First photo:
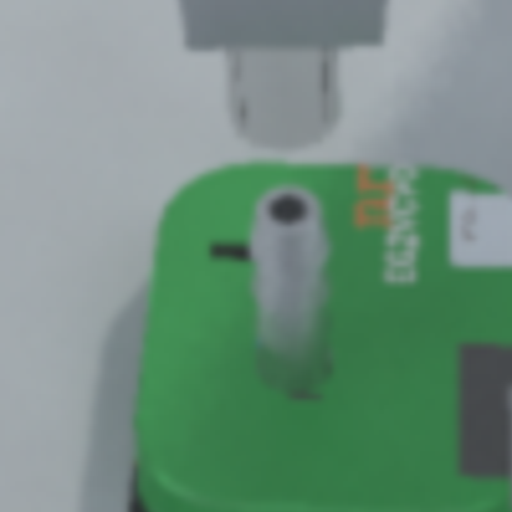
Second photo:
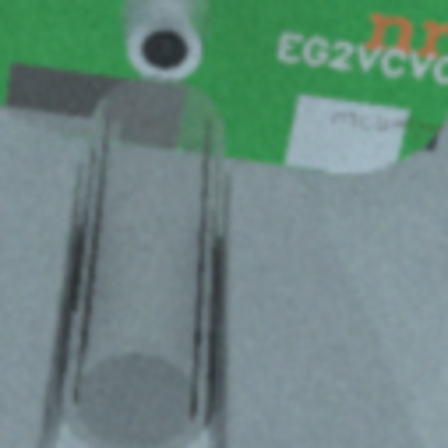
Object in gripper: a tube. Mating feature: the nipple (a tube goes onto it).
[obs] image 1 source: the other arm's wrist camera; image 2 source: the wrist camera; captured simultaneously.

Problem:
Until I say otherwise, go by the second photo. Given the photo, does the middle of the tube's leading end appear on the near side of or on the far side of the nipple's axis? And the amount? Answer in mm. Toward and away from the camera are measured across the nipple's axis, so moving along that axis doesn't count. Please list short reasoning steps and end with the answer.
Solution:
The second photo: leading end at [157, 130], nipple at [164, 49]
The first photo: leading end at [284, 113], nipple at [288, 209]
Let g be the gap along the axis, d the offset away from the second photo's camera, and s the offset to the right in the second photo
s ≈ -0.1 mm
In the second photo it looks 6.4 mm out along the axis: 0.53 g + 0.85 d = 6.4
In the first photo it looks 8.7 mm out along the axis: 0.72 g - 0.01 d + 0.69 s = 8.7
Solving: g = 12.2 mm, d = -0.1 mm
Answer: near side, 0.1 mm
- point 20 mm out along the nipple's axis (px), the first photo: [282, 48]
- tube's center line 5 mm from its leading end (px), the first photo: [282, 73]
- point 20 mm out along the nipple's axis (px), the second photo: [153, 188]
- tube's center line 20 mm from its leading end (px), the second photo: [145, 285]
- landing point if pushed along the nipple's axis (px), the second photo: [164, 49]
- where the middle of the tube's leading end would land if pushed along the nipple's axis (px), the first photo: [288, 210]
